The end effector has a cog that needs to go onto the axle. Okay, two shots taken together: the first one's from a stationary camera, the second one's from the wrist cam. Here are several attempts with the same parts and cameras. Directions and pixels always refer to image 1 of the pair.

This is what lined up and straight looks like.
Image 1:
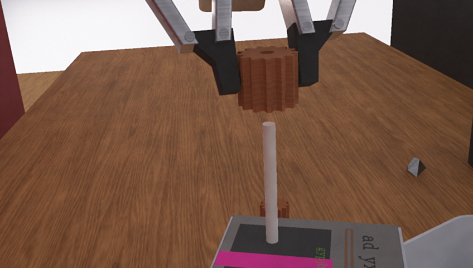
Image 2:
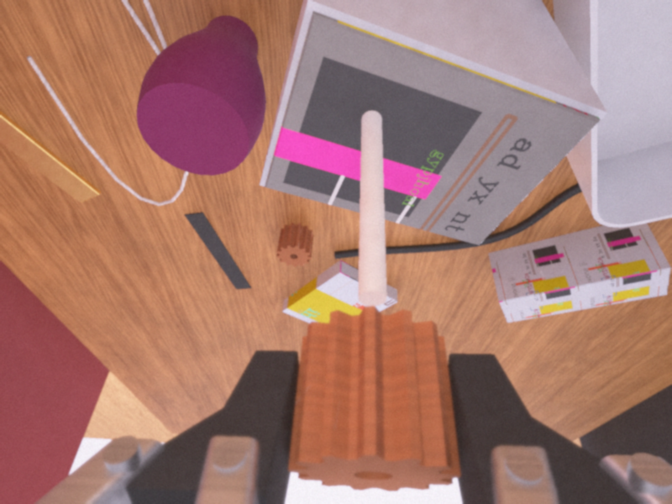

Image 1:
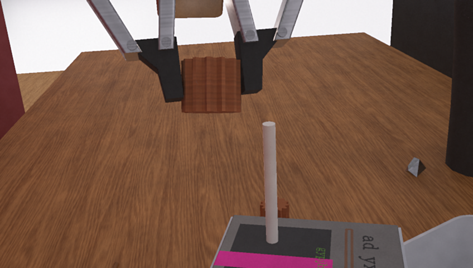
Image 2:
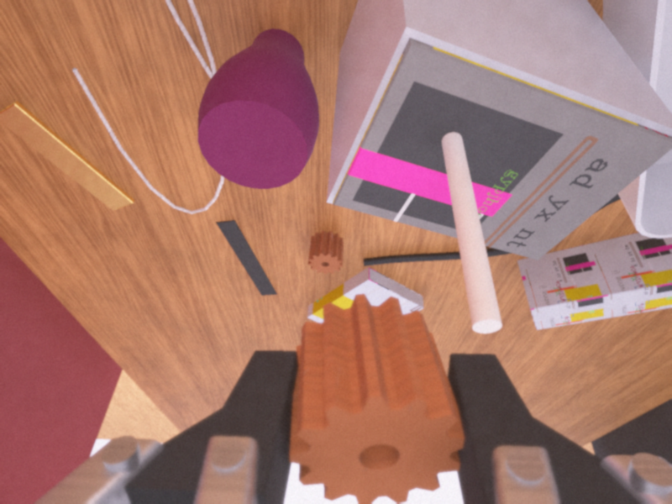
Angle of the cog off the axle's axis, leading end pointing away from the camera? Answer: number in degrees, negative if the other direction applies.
-21
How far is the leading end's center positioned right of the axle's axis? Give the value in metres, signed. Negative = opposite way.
-0.0266
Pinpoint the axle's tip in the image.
(268, 123)

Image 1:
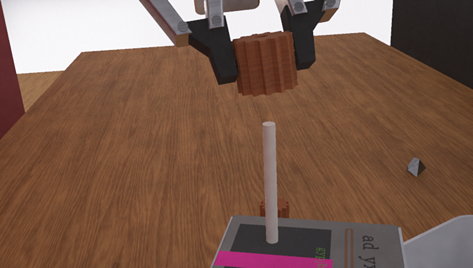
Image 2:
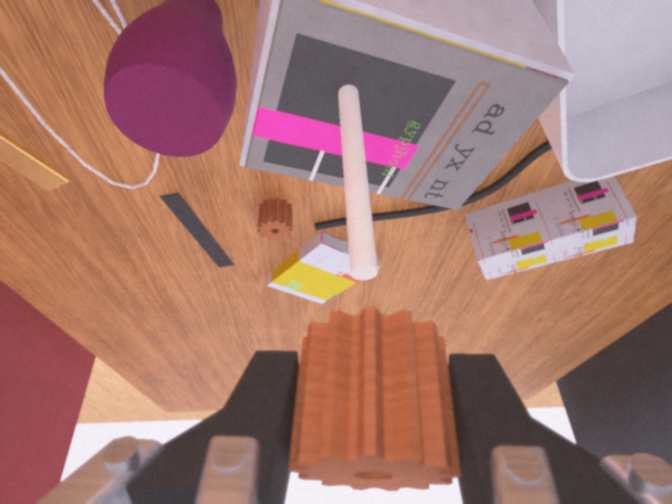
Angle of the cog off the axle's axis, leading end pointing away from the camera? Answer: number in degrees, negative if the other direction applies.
-3
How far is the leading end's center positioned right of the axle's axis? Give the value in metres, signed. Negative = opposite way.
+0.0001
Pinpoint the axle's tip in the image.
(268, 123)

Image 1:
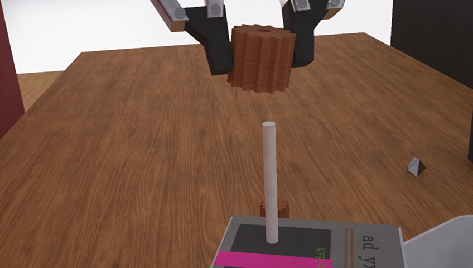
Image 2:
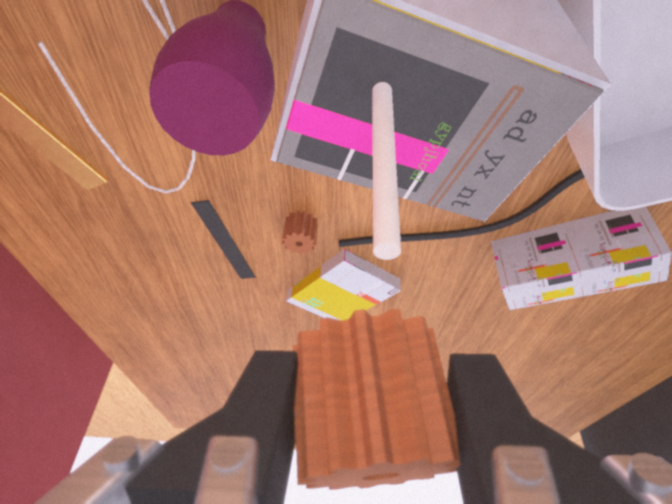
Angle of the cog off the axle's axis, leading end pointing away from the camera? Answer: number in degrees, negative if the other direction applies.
+1
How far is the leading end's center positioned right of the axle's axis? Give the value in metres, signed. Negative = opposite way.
-0.0045
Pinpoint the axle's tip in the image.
(268, 123)
